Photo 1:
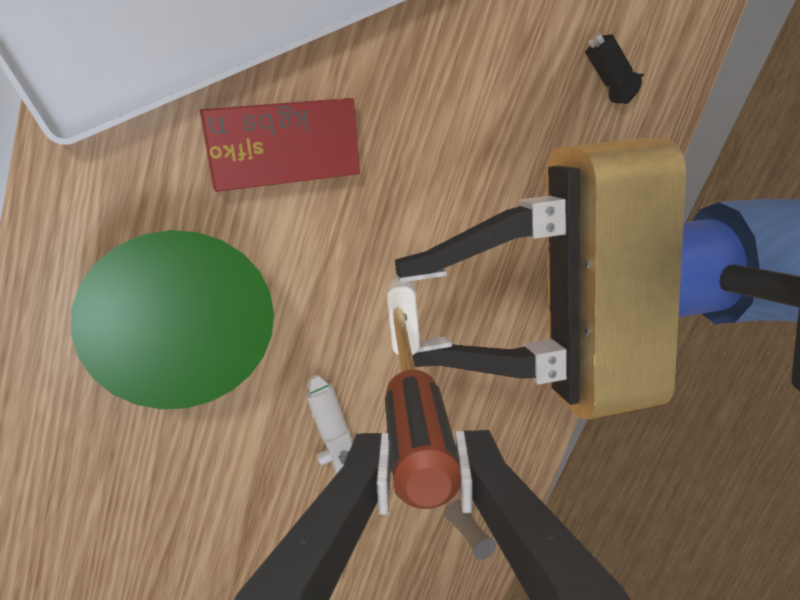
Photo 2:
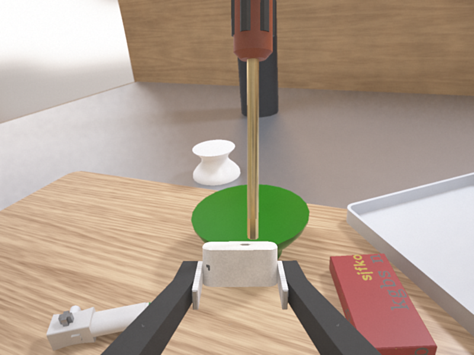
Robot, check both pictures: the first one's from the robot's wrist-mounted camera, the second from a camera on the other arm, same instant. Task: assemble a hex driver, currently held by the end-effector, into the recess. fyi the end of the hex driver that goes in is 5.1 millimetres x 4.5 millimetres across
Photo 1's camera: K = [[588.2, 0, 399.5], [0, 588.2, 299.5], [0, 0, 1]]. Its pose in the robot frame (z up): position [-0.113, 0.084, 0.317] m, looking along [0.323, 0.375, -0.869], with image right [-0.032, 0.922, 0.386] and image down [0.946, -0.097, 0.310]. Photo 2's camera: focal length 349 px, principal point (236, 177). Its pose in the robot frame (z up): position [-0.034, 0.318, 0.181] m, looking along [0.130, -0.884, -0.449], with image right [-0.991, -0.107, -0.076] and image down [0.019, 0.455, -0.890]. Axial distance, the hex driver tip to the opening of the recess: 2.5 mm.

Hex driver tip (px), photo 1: (397, 311)
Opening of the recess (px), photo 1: (402, 317)
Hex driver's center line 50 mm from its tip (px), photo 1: (404, 353)
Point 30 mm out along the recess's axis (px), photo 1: (401, 340)
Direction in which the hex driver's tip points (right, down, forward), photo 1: [-0.06, -0.30, 0.95]
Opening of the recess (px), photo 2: (245, 244)
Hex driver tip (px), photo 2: (252, 238)
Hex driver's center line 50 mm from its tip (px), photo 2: (252, 131)
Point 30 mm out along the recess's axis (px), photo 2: (244, 180)
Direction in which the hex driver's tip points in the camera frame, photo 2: [0.01, 0.99, 0.13]
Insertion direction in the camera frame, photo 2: [0.01, 1.00, 0.05]
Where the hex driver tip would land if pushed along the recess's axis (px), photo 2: (252, 243)
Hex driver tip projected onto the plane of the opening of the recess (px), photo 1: (397, 310)

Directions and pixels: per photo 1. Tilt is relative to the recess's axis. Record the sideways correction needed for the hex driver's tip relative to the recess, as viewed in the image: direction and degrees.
Right, 4.5°

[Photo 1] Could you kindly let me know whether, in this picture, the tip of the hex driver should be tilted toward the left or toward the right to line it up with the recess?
The tip should be tilted toward the right.

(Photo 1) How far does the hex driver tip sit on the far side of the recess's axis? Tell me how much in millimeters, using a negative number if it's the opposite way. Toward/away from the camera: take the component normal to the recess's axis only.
-3.4

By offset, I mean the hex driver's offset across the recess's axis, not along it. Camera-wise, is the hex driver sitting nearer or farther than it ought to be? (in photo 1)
nearer

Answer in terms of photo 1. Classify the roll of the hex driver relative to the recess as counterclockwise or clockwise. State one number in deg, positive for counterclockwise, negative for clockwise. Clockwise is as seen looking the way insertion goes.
-2.9

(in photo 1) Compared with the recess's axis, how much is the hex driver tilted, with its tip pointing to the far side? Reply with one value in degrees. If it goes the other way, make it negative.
+0.7
